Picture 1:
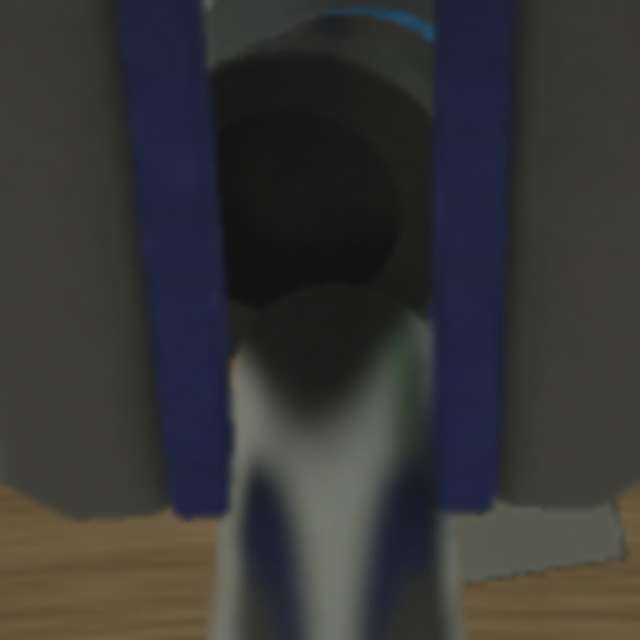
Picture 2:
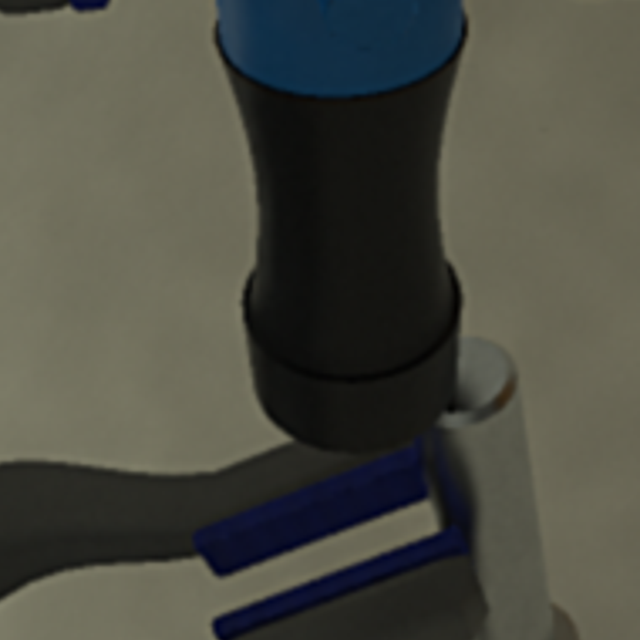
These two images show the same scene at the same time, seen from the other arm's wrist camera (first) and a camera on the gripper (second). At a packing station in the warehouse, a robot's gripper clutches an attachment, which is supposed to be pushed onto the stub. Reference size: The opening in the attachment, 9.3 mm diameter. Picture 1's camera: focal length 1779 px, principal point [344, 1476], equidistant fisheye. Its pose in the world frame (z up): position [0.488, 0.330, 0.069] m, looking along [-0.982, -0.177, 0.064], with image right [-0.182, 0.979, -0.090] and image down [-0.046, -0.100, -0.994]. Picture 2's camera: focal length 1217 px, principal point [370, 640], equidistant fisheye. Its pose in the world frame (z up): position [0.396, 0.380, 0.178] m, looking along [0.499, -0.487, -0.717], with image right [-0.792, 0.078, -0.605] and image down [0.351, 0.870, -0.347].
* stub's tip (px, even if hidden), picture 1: [337, 366]
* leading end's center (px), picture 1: [287, 213]
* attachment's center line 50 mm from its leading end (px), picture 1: [378, 85]
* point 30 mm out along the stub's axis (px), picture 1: [339, 158]
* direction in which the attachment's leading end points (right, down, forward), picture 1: [-0.09, 0.78, -0.62]
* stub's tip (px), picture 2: [457, 374]
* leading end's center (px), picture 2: [354, 372]
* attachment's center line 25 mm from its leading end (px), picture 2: [343, 96]
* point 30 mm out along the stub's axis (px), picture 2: [376, 21]
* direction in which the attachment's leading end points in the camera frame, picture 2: [0.01, 0.44, 0.90]
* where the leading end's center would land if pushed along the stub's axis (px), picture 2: [358, 385]
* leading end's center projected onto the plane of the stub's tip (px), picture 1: [286, 224]
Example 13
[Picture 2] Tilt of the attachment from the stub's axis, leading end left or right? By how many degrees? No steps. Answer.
left, 9.7°
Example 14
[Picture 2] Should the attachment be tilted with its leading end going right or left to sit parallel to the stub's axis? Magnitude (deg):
right, 9.7°
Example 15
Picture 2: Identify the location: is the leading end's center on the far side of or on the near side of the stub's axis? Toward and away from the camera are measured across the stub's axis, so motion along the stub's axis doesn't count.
far side
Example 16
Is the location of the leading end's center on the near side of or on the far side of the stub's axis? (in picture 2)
far side
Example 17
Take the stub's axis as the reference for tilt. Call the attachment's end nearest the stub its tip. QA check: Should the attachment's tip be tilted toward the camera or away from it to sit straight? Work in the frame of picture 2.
The tip should be tilted 4.2° toward the camera.
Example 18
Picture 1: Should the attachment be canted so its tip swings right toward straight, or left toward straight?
Right
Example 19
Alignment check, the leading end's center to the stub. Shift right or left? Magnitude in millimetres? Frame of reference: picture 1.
right, 2.3 mm
